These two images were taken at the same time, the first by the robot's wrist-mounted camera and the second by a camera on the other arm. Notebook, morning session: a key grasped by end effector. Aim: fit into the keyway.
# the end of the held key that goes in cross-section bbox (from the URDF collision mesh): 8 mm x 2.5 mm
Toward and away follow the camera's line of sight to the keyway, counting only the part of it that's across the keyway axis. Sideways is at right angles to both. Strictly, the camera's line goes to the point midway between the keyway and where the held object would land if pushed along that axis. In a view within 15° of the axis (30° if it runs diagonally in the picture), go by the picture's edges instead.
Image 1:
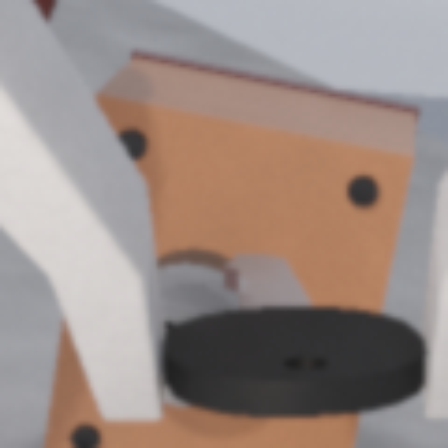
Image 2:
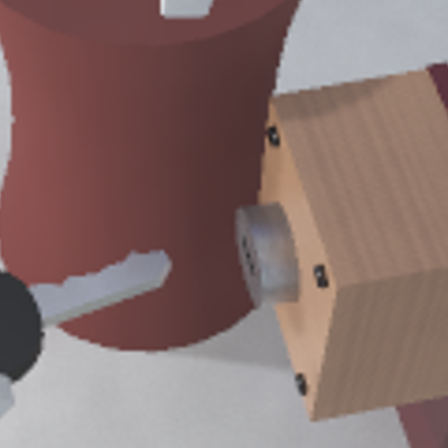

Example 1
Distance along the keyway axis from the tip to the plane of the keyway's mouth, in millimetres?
17.8 mm
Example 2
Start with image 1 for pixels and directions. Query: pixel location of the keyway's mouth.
[188, 336]
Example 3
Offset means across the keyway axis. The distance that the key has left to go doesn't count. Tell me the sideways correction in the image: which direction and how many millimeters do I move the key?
Left, 3.2 mm
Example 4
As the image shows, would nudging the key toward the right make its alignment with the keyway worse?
Yes
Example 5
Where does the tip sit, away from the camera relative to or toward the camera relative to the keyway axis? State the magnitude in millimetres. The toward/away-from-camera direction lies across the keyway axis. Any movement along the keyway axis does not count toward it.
toward, 16.9 mm
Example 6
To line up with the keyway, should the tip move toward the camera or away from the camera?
away
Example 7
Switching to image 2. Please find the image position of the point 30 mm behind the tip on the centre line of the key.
[8, 316]
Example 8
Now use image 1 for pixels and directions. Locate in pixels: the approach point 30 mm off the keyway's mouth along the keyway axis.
[154, 417]
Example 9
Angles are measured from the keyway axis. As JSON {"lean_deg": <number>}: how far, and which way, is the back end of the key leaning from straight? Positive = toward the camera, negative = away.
{"lean_deg": 6}
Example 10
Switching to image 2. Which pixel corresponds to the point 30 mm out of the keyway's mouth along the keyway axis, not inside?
[94, 286]
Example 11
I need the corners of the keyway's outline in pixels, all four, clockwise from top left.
[243, 234], [255, 272], [254, 280], [242, 243]
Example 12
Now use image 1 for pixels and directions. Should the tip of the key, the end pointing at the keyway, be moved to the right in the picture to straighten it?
Yes
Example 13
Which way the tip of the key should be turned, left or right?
It should be turned to the right.
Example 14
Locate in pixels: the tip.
[246, 264]
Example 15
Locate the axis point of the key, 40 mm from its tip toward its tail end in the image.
[298, 366]
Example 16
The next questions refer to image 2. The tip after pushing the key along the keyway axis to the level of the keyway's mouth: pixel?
[263, 242]
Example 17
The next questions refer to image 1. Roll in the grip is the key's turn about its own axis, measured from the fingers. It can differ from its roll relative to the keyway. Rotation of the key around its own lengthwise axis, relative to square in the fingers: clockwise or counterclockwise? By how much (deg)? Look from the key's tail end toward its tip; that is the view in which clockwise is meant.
0 deg
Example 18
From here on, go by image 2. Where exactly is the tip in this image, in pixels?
[166, 260]
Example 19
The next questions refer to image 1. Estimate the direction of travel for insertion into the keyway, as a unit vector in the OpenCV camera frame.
[0.05, -0.32, 0.95]
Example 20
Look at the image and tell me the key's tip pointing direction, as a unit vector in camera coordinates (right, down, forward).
[-0.17, -0.30, 0.94]
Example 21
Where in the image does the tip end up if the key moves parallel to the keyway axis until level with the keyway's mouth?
[260, 226]
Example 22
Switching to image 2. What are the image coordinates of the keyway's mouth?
[249, 257]
